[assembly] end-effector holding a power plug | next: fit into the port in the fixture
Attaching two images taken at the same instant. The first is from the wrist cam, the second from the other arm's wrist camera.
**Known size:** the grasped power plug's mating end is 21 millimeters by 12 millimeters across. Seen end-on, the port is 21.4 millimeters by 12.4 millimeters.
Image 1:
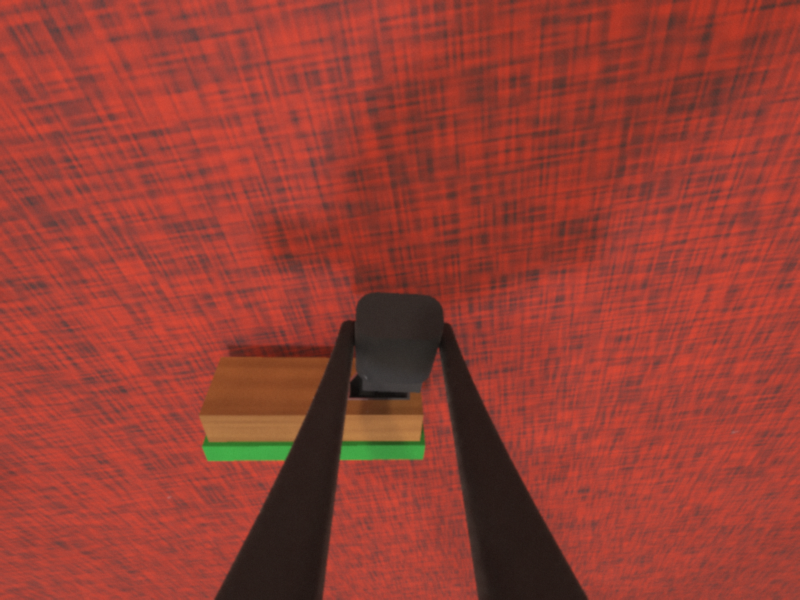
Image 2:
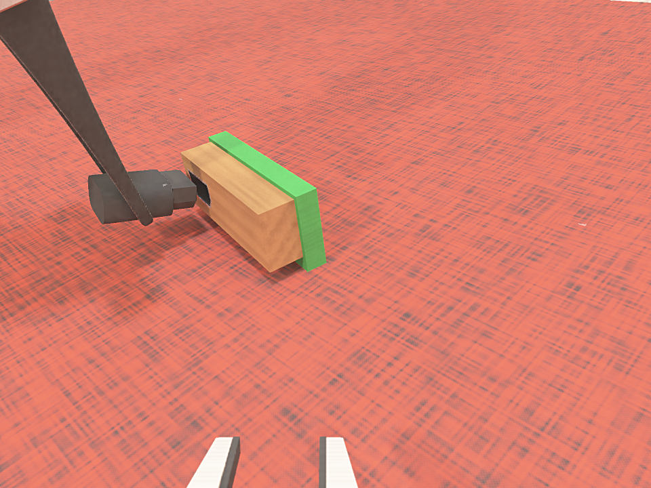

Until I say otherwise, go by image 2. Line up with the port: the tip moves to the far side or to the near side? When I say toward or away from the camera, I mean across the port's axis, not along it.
near side
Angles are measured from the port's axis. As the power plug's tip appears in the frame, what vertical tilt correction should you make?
Tip tilted up
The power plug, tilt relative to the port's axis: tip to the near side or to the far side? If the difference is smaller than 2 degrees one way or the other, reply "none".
far side
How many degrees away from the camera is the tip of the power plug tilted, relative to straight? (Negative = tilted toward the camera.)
7°
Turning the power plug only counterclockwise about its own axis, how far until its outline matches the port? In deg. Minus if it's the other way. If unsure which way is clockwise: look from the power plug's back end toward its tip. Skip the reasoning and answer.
2
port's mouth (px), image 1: (378, 384)
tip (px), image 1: (391, 376)
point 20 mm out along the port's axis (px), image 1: (379, 347)
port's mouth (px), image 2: (200, 189)
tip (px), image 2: (188, 189)
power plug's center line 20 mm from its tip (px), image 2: (145, 194)
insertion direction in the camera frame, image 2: [0.82, -0.39, 0.41]
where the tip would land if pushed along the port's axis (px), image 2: (196, 186)
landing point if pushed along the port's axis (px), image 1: (391, 384)
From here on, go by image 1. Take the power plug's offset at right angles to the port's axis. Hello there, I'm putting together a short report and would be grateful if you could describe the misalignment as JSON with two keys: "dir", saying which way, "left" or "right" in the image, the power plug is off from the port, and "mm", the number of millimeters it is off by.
{"dir": "right", "mm": 4.7}
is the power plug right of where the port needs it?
yes
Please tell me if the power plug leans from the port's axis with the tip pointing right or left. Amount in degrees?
2 degrees left
